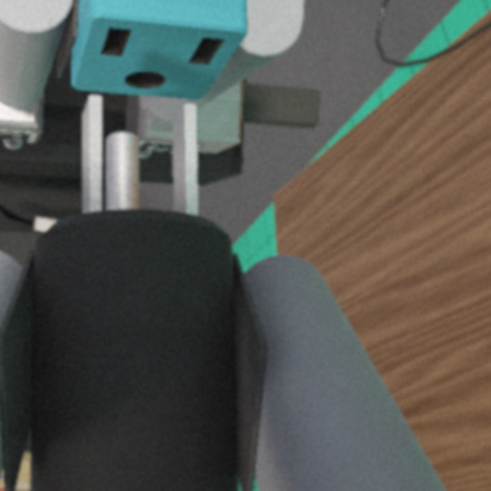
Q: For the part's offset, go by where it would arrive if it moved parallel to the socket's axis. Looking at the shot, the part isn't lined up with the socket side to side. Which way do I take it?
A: Right
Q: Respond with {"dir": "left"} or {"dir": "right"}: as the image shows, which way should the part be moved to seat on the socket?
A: {"dir": "right"}
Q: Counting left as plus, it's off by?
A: 3.2 mm
